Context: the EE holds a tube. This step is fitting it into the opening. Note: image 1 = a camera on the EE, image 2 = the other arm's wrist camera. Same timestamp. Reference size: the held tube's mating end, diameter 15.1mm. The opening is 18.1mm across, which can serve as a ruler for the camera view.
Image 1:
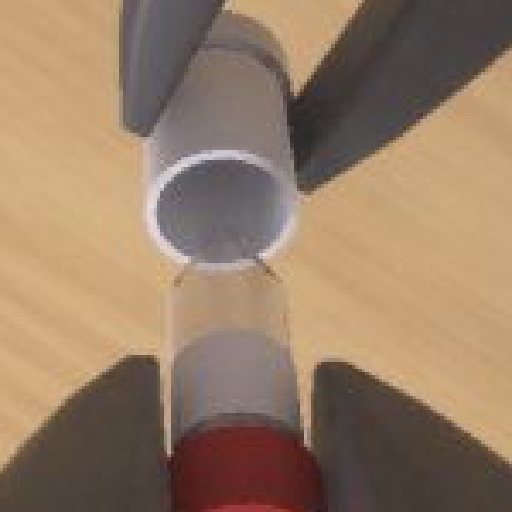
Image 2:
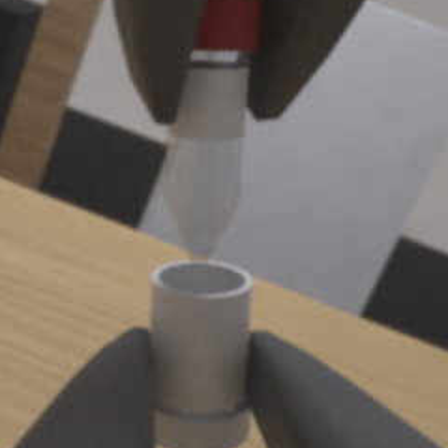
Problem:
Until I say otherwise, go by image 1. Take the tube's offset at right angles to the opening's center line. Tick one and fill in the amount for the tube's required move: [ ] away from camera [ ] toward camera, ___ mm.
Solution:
Toward camera, 1.7 mm
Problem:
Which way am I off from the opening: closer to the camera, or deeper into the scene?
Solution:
Deeper into the scene.
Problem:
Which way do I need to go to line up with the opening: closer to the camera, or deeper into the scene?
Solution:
Closer to the camera.
